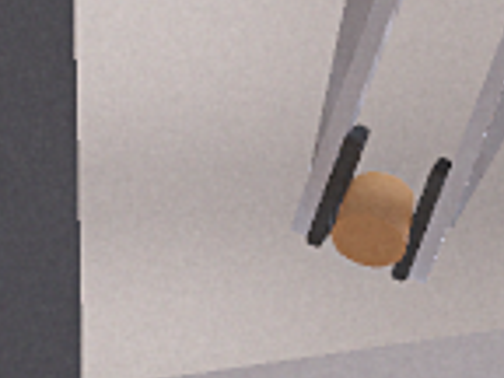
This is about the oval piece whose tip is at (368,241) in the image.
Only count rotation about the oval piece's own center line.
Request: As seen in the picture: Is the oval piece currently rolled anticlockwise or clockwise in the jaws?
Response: Anticlockwise
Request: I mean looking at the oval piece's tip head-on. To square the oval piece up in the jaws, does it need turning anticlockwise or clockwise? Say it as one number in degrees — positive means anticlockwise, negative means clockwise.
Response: -6
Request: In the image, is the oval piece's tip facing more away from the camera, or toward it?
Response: Toward
